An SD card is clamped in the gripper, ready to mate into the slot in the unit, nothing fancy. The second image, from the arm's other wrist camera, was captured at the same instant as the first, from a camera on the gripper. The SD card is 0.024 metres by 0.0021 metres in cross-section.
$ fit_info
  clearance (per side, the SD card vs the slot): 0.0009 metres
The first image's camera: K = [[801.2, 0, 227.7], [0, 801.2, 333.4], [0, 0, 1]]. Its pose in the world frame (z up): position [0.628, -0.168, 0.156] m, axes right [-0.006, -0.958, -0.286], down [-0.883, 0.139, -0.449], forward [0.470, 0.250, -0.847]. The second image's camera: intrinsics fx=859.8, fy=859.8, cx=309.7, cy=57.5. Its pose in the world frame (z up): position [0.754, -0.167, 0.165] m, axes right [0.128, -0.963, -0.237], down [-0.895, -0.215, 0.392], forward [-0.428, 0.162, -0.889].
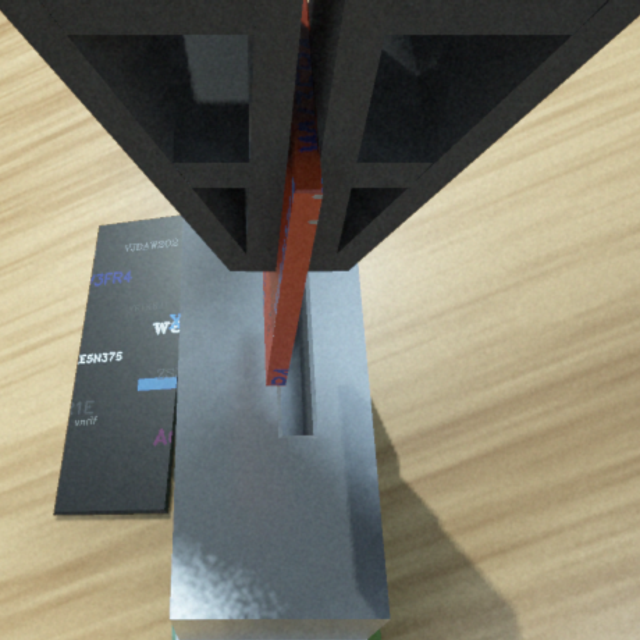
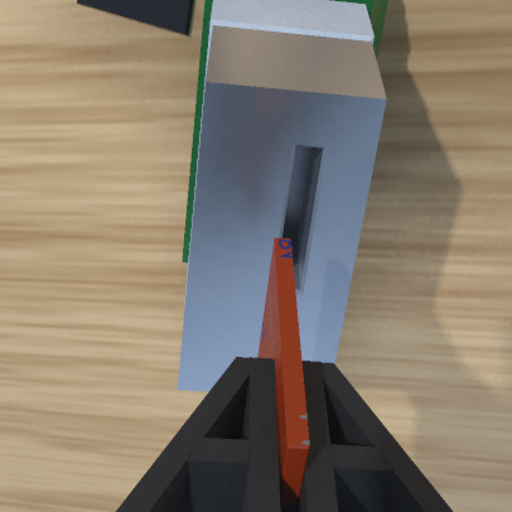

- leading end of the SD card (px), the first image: [272, 292]
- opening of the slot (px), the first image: [294, 343]
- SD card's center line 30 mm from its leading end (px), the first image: [298, 93]
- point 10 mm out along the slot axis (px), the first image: [300, 306]
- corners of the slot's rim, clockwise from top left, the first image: [276, 262], [304, 262], [313, 434], [282, 434]
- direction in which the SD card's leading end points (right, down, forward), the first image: [-0.02, 0.50, 0.87]
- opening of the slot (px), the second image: [298, 223]
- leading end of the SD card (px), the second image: [271, 312]
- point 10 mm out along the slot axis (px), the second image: [300, 267]
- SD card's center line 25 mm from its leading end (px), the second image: [279, 475]
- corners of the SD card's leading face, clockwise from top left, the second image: [274, 236], [290, 237], [269, 382], [254, 381]
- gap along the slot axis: 16.9 mm
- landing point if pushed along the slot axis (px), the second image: [270, 232]
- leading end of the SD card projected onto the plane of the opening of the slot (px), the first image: [266, 357]
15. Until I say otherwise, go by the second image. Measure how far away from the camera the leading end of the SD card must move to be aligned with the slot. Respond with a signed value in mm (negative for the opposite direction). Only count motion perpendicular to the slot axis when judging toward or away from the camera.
-1.5
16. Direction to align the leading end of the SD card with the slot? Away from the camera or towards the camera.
towards
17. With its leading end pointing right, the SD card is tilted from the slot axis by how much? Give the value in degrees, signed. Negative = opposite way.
-1.6
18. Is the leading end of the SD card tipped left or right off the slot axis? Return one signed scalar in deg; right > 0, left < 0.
-1.6
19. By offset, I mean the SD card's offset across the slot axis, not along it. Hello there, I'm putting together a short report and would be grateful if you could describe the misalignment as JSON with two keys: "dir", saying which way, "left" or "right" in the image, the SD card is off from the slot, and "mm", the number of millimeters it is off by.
{"dir": "left", "mm": 4.1}
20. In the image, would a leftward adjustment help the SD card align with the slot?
No
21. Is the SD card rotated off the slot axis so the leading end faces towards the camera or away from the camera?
away
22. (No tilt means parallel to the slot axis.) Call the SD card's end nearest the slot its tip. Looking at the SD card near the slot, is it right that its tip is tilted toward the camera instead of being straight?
No
